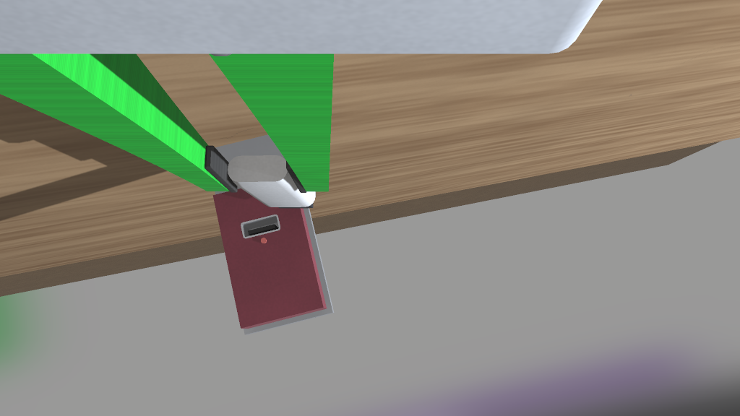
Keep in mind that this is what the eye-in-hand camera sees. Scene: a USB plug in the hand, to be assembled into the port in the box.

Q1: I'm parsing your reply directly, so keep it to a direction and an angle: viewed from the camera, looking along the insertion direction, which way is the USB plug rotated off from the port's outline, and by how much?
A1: clockwise 15°
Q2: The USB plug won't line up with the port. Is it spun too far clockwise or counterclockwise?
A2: It's spun 15° too far clockwise.
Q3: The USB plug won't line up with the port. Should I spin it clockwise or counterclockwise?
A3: Spin it 15° counterclockwise.
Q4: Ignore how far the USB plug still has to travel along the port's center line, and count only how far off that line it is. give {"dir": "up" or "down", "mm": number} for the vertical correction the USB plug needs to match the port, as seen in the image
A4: {"dir": "down", "mm": 8}
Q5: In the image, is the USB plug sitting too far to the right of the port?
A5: Yes
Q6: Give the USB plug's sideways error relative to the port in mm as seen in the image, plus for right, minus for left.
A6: +13 mm
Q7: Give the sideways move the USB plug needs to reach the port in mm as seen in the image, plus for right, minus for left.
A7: -13 mm
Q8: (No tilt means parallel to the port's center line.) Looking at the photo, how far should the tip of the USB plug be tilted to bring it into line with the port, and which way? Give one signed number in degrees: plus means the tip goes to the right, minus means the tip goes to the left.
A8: -4°
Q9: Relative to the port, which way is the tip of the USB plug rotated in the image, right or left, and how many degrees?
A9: Right, 4 degrees
